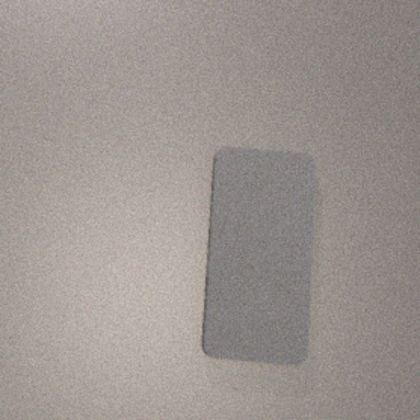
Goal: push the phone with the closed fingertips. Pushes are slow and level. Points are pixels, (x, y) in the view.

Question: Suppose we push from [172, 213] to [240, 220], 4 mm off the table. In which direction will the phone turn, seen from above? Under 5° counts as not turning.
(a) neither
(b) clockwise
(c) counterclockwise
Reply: b

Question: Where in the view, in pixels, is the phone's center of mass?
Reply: [259, 254]

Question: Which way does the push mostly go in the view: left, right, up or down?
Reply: right
